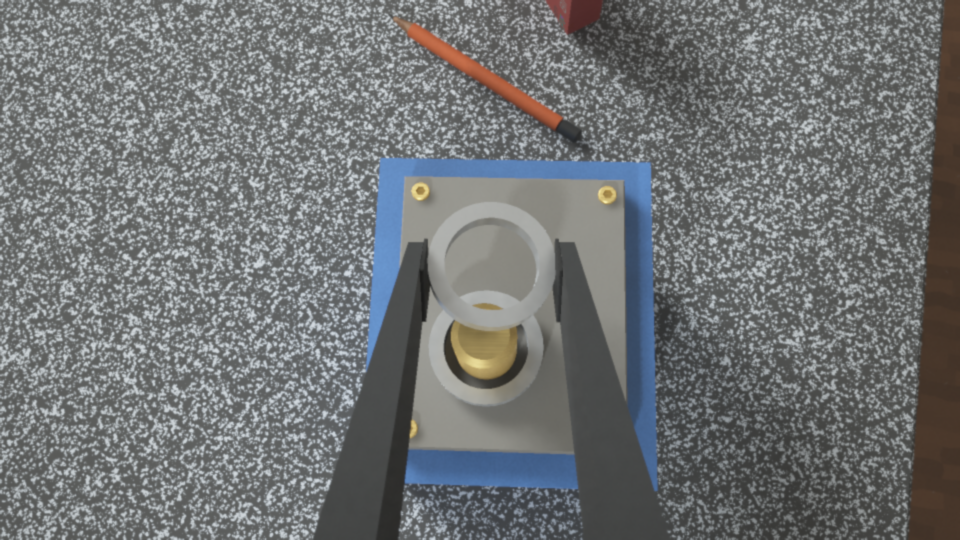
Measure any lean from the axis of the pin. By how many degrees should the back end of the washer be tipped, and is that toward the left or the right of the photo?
5°, toward the left.

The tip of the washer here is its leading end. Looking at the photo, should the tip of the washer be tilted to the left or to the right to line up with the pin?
To the right.

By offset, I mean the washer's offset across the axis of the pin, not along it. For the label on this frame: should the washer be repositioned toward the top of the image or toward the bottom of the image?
Bottom

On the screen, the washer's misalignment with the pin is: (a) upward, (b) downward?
(a) upward

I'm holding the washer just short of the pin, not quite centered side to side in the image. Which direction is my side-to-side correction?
Leftward.

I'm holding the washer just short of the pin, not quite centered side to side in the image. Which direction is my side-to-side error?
Rightward.

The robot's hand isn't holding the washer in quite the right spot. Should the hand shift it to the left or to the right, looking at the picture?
It should shift it to the left.
